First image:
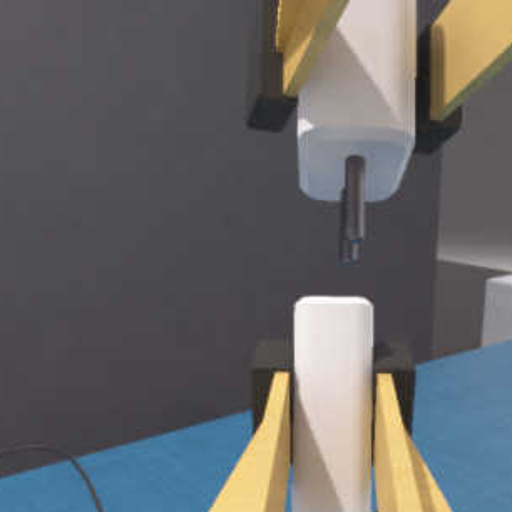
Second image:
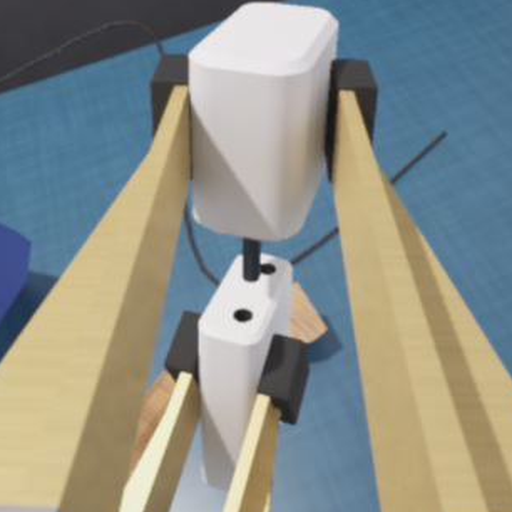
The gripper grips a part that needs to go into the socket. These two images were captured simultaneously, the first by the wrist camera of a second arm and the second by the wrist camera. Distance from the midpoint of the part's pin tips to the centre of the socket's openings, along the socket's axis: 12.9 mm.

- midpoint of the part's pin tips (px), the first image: (351, 252)
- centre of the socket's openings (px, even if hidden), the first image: (341, 310)
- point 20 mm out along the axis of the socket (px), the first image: (342, 223)
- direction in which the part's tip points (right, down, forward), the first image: [-0.01, 1.00, -0.03]
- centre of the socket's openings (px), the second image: (255, 291)
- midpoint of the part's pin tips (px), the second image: (262, 254)
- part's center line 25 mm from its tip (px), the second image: (265, 165)
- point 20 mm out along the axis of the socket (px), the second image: (257, 226)
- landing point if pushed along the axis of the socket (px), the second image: (261, 296)
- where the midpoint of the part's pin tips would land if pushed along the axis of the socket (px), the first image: (350, 309)
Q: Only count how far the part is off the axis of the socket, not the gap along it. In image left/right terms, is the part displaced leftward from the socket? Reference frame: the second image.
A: No
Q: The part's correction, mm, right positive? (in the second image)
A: -1 mm
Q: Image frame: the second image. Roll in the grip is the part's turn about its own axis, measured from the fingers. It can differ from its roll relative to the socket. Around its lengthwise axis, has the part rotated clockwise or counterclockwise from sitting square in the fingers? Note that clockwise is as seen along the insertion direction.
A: clockwise
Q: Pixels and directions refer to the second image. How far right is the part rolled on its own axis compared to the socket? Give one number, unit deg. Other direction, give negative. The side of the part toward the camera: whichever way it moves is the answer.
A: 2
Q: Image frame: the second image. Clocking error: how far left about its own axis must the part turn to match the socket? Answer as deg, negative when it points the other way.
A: 2
